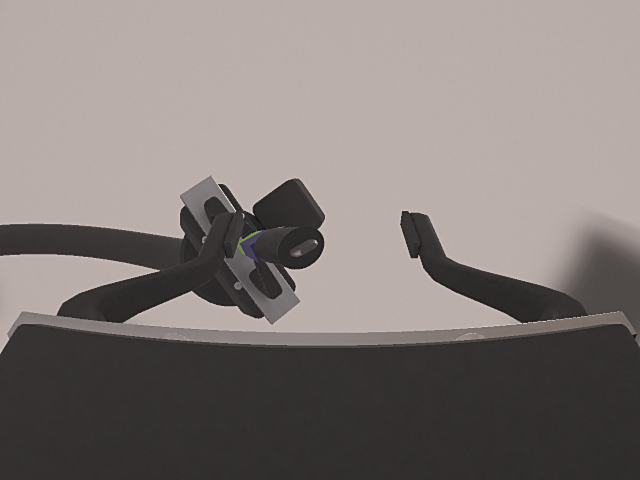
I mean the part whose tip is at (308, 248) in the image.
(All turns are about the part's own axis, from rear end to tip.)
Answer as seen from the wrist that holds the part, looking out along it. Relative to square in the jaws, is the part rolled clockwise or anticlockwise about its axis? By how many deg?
anticlockwise, 7°

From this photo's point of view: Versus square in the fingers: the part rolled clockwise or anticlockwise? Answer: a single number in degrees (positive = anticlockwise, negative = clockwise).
-7
